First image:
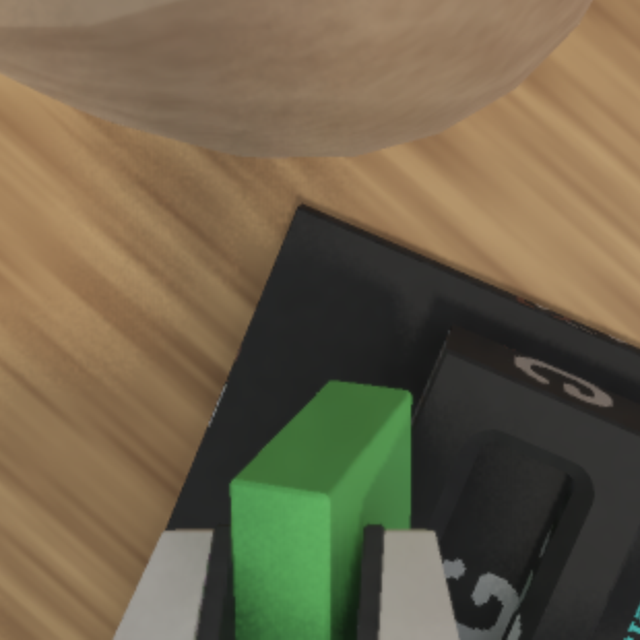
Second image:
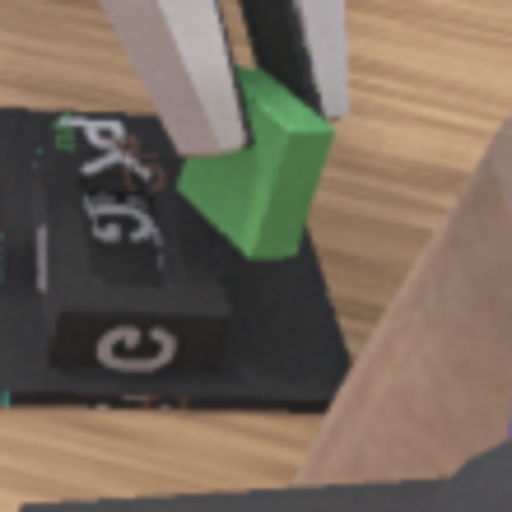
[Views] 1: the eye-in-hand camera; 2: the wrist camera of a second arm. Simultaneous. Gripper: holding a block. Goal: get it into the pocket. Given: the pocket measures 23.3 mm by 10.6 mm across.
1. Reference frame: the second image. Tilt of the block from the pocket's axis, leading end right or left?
Left
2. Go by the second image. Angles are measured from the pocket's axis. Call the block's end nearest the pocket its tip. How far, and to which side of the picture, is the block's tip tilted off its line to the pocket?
5° to the left
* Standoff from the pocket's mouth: 6.0 mm
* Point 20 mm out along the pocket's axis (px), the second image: [149, 123]
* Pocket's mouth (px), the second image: [130, 227]
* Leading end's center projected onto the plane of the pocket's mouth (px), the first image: [378, 463]
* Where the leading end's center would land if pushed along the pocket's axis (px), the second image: [227, 252]
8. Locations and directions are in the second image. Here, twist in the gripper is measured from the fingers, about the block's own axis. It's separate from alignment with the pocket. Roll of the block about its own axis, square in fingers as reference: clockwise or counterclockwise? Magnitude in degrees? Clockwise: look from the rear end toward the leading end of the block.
1° clockwise
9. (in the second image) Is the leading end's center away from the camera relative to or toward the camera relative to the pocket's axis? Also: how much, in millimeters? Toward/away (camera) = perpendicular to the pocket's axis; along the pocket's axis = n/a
1.1 mm toward
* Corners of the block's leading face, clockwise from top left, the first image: [329, 378], [412, 389], [410, 590], [330, 575]
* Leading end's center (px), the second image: [234, 222]
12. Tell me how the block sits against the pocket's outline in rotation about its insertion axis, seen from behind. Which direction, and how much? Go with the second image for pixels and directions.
Counterclockwise, 21 degrees
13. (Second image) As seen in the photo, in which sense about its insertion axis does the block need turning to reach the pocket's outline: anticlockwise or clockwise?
clockwise
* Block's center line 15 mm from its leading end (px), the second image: [261, 134]
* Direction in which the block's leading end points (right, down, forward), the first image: [0.27, -0.19, 0.94]
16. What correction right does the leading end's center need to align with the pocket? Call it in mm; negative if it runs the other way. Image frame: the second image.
-15.4
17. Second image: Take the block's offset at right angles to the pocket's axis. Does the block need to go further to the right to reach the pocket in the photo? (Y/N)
N
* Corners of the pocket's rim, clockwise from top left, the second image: [88, 179], [153, 181], [174, 279], [104, 276]
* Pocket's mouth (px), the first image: [487, 564]
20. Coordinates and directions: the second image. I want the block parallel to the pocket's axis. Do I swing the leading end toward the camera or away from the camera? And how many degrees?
13° away
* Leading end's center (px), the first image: [370, 485]
